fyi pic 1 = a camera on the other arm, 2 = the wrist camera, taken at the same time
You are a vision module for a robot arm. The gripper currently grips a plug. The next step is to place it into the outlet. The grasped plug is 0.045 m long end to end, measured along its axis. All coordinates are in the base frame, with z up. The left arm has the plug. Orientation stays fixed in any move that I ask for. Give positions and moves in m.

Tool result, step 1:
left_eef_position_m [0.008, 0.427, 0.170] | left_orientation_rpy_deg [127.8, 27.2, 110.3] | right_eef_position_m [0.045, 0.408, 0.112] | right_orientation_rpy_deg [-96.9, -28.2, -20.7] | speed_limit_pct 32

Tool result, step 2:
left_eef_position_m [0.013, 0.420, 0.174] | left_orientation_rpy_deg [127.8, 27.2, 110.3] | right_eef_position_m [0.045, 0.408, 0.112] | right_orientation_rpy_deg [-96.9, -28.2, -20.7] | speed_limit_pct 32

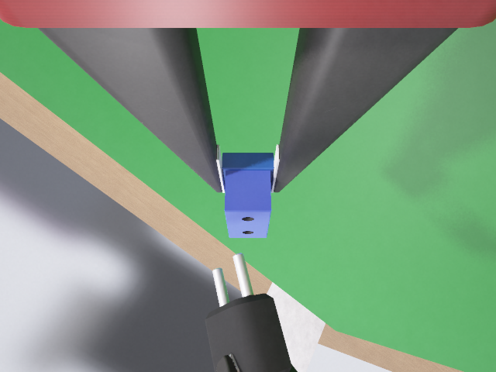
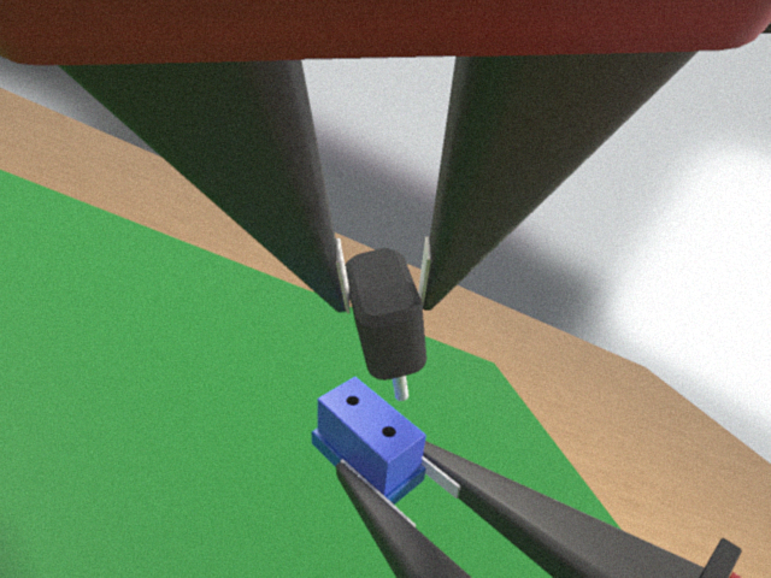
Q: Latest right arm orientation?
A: [-96.9, -28.2, -20.7]
